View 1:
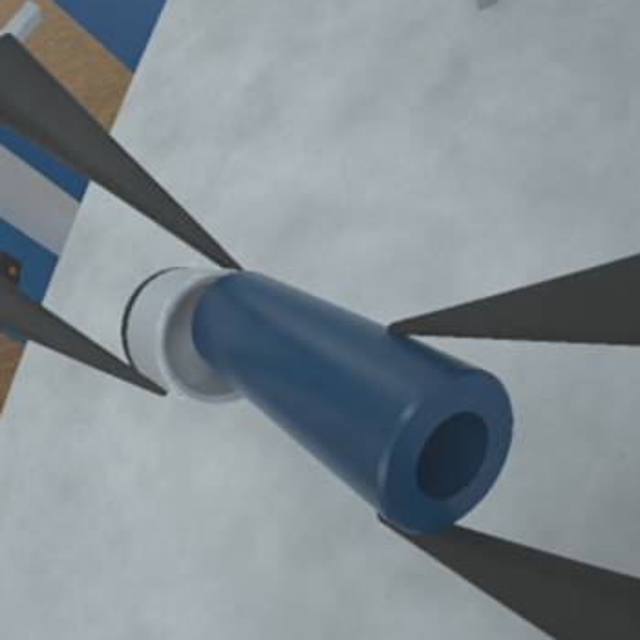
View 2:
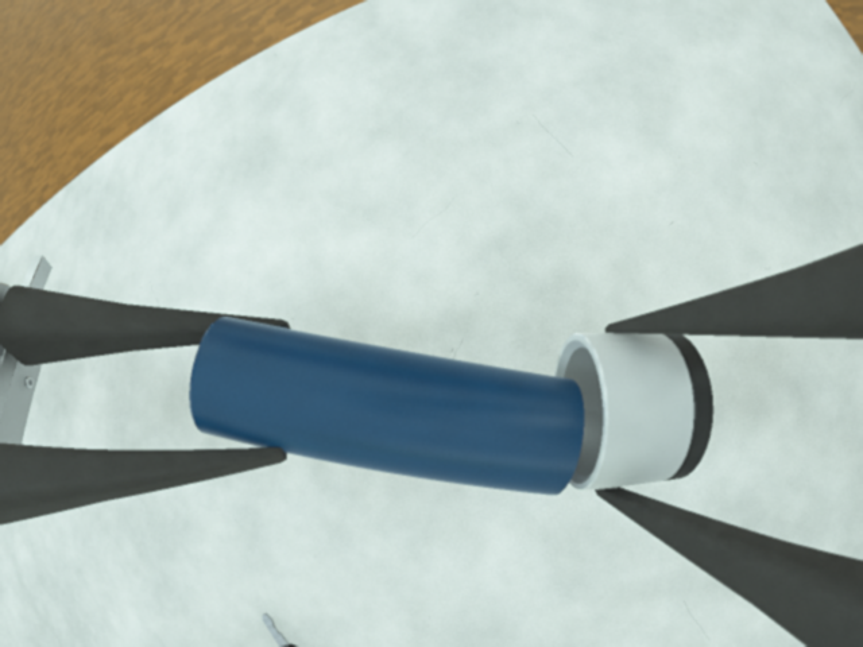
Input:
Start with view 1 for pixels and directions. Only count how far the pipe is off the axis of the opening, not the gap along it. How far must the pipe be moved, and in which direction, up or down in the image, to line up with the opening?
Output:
6.3 mm down

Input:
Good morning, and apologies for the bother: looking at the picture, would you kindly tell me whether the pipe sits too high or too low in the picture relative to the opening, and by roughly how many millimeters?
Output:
Too high, by 6.3 mm

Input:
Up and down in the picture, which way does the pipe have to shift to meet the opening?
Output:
Down

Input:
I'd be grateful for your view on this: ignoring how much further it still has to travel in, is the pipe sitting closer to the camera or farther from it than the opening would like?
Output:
farther

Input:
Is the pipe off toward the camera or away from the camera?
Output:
away from the camera

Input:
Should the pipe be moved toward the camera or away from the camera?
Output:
toward the camera

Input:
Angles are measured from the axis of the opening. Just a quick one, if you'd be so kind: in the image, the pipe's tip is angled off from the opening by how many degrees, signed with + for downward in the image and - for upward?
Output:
-10°

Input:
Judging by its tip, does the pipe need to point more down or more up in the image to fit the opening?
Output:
down

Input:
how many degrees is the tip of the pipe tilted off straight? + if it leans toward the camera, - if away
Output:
-4°

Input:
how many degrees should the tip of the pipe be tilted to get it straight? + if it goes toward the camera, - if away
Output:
+4°

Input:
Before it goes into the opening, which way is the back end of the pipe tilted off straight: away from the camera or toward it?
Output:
The back end is tilted 4° toward the camera.
